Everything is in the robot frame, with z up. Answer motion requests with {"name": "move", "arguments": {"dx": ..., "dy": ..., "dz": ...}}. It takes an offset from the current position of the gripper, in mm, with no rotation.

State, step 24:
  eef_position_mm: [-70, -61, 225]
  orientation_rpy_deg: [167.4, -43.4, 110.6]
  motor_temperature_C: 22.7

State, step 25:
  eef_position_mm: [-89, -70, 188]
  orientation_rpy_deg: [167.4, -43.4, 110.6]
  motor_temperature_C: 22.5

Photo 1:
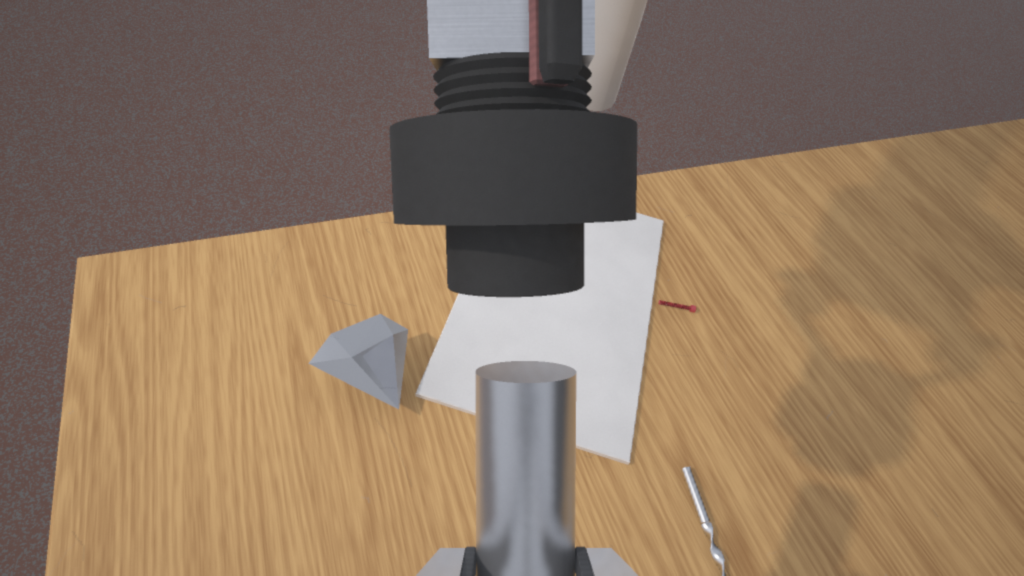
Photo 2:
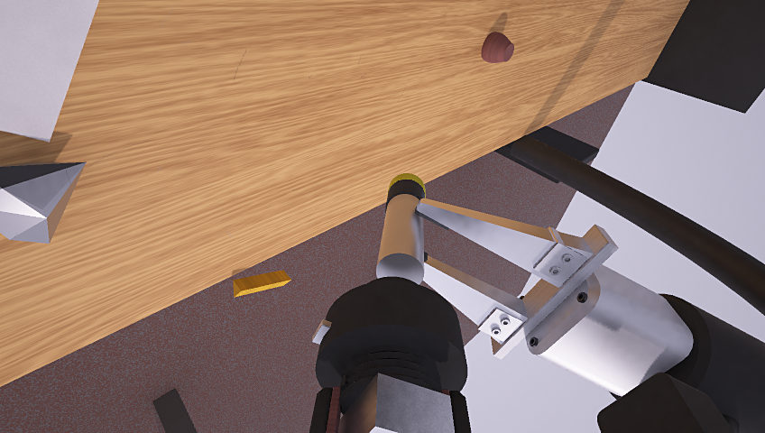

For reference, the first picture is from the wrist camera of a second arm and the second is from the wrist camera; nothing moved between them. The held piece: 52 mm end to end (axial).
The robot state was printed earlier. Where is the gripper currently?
[-89, -70, 188]
